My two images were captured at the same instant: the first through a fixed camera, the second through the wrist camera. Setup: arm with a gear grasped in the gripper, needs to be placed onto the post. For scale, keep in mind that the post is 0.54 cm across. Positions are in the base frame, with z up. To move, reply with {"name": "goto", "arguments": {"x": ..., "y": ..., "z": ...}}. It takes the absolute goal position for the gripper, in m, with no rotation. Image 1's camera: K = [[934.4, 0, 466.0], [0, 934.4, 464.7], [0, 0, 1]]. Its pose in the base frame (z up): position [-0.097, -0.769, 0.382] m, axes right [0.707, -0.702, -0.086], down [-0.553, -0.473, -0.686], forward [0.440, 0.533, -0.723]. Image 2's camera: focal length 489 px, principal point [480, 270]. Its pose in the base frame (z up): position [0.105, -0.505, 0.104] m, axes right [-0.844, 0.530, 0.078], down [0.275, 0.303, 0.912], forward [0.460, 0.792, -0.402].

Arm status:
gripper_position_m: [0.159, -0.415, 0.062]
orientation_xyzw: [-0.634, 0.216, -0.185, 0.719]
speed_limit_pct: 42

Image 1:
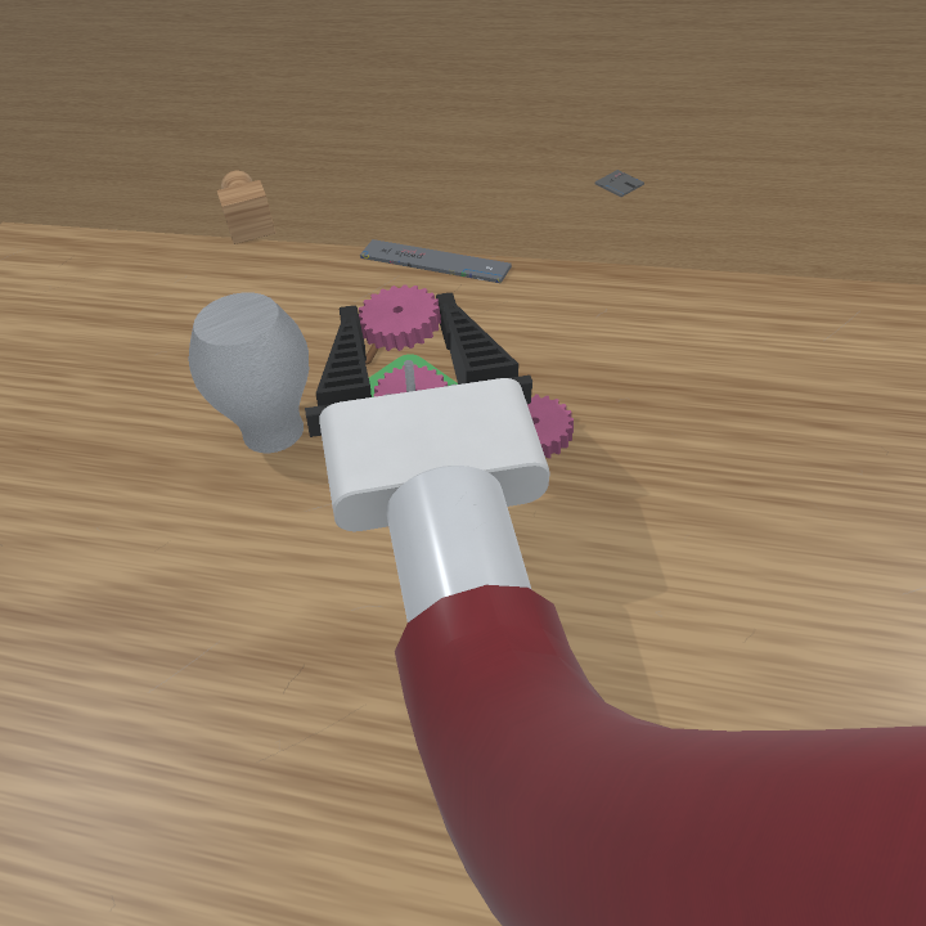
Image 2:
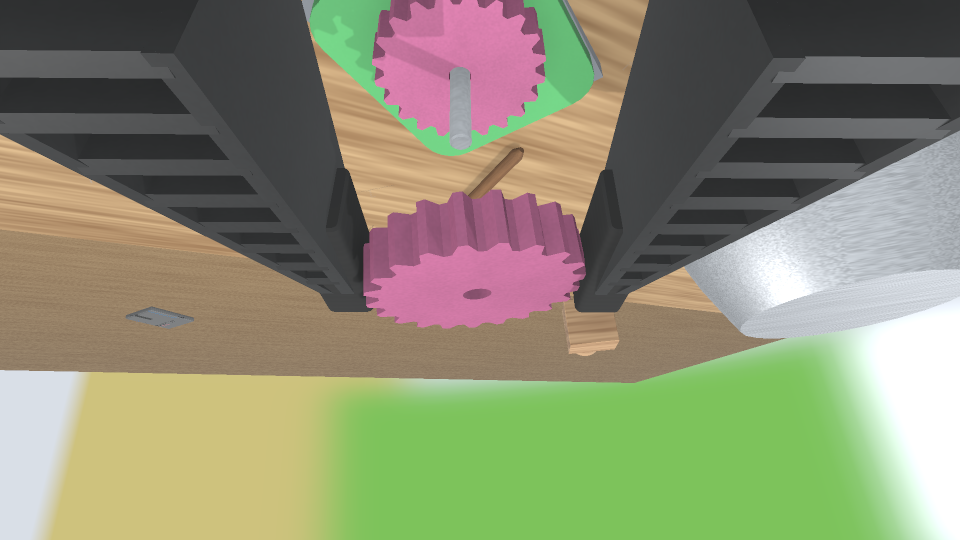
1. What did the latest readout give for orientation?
[-0.634, 0.216, -0.185, 0.719]
